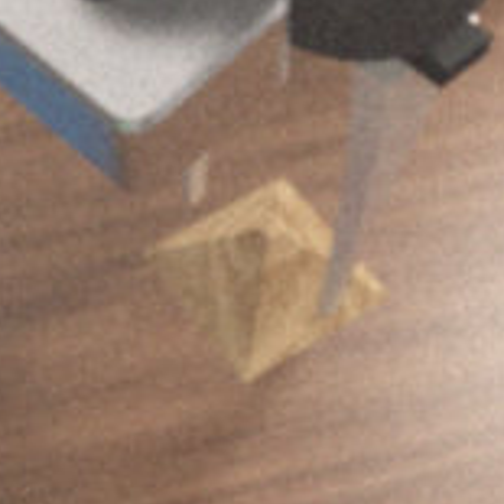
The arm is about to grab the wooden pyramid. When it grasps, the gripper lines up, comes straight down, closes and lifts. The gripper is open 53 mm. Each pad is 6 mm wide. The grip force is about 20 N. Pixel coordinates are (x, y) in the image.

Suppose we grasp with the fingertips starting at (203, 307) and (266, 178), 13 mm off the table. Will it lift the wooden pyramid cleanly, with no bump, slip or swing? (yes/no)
no
